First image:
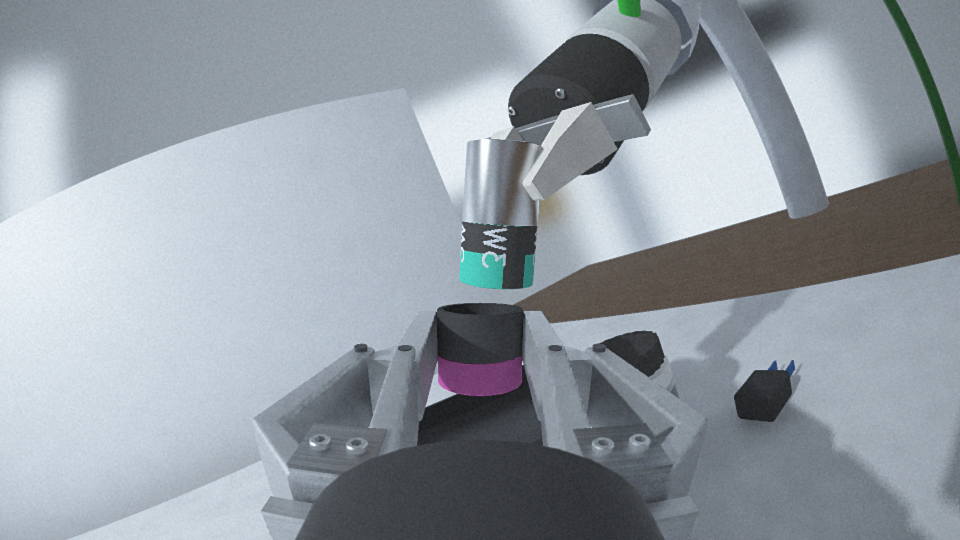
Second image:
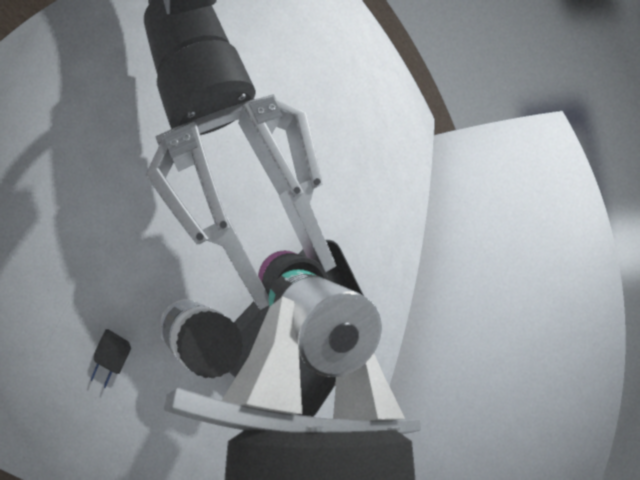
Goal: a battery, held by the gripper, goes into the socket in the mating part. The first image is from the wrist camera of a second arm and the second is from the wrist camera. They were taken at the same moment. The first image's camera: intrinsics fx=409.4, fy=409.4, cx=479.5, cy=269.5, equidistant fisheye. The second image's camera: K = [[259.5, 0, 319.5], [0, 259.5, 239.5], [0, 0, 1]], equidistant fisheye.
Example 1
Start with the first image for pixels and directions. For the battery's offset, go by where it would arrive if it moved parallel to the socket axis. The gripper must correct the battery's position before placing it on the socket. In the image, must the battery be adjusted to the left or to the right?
To the left
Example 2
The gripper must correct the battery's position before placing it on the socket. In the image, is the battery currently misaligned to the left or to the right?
To the right
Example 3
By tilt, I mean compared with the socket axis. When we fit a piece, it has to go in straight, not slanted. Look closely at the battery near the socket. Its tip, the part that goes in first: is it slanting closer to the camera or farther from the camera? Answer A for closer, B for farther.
B
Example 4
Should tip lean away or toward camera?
toward
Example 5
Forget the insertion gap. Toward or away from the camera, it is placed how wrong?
Too much toward the camera
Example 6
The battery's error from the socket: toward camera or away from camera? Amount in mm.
Toward camera, 1.1 mm.
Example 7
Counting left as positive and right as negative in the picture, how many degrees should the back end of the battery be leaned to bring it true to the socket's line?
3°
